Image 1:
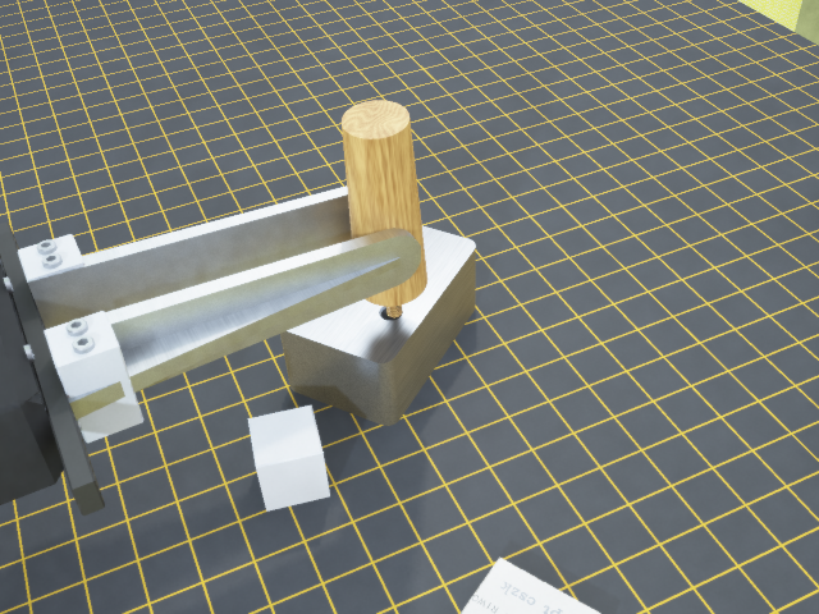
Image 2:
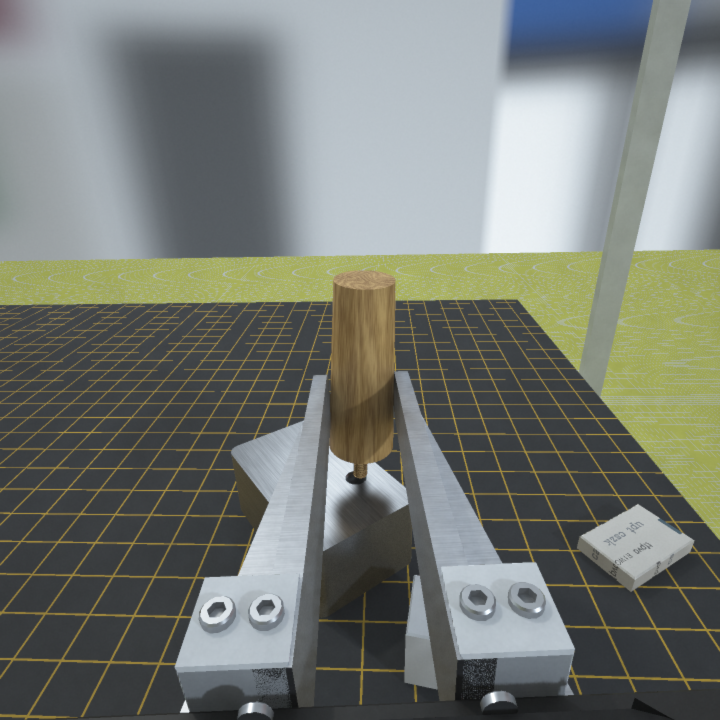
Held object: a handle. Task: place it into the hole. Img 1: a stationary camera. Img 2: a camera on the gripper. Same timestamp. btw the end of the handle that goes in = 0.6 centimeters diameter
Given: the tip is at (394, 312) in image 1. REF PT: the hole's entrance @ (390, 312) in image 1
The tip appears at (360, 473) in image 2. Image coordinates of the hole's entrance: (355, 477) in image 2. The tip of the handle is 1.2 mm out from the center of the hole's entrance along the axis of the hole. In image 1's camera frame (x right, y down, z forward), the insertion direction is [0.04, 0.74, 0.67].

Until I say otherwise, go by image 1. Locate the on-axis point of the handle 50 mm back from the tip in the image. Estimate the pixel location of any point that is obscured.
(384, 206)

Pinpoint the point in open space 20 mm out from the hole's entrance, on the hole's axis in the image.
(387, 271)

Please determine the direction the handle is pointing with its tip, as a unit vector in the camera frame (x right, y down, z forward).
[0.06, 0.70, 0.71]

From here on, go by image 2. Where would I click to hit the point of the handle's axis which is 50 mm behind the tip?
(362, 369)

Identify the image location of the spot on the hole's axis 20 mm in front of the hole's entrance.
(354, 437)

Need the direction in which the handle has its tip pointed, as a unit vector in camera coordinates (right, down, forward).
[-0.01, 0.88, 0.47]

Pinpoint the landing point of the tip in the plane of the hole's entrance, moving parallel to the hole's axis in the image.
(360, 476)

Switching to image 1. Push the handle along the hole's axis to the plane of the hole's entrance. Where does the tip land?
(395, 314)

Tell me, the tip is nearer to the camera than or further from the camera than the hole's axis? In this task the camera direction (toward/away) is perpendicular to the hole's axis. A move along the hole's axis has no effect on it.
Nearer

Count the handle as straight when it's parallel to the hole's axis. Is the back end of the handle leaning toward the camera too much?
Yes

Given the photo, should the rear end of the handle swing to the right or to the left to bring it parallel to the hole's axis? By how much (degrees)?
Right, 1°

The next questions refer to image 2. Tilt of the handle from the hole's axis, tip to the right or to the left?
Left

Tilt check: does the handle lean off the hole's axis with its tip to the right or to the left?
Left

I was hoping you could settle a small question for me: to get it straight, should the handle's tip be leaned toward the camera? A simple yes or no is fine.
Yes
